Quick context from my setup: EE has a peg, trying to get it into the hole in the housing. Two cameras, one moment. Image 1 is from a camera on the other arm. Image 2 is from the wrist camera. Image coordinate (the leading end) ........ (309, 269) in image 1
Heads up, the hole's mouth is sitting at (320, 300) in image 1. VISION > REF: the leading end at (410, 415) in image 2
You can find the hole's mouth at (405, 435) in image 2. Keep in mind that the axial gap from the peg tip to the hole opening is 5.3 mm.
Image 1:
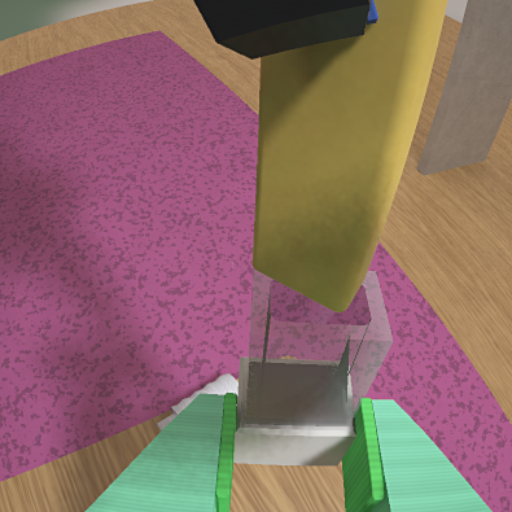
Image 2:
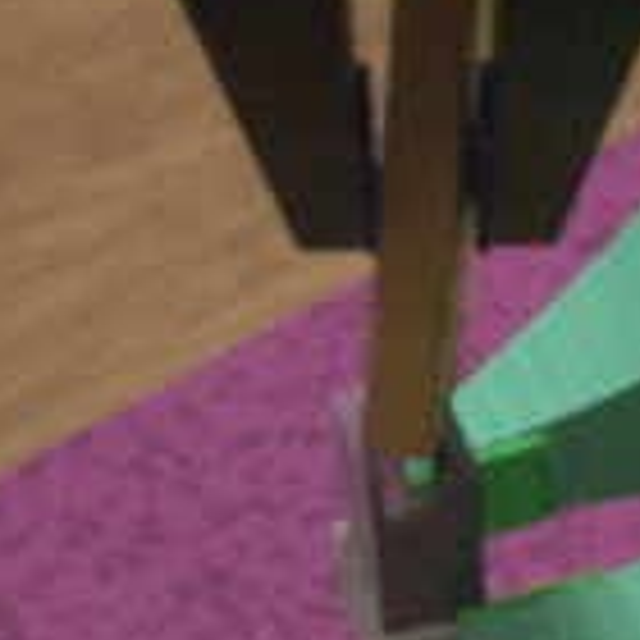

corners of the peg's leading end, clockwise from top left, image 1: (279, 230), (368, 273), (342, 316), (247, 266)
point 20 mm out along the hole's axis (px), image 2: (395, 302)
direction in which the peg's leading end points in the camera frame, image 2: [-0.07, 0.69, 0.72]
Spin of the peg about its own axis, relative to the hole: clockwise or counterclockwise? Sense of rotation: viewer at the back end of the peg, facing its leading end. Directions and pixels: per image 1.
clockwise
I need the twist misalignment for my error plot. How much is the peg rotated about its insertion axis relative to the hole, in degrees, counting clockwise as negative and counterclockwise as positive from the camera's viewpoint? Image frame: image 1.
-31°
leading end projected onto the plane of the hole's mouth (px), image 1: (303, 300)
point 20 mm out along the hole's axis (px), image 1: (348, 159)
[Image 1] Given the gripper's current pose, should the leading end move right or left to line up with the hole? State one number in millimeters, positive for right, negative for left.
+2.1
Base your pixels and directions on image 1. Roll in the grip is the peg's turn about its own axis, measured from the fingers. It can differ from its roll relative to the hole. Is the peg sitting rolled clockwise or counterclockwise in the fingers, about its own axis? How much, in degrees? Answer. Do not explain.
clockwise, 16°
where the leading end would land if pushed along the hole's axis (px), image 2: (412, 448)
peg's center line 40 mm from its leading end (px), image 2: (438, 103)
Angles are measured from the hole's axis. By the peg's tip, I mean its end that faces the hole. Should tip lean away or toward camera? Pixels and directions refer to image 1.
toward
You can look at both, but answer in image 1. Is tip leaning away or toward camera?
away
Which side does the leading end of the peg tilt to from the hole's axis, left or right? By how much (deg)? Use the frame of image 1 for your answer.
left, 2°
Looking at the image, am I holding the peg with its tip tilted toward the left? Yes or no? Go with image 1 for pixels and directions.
Yes
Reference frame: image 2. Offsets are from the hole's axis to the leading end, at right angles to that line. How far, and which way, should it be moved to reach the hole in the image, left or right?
0.7 mm left
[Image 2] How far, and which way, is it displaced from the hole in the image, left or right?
0.7 mm right
